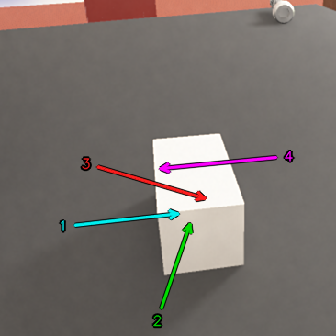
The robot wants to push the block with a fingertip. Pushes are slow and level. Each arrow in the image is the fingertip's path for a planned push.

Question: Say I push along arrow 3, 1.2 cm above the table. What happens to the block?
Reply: It slides, and turns clockwise by about 45° (seen from above).
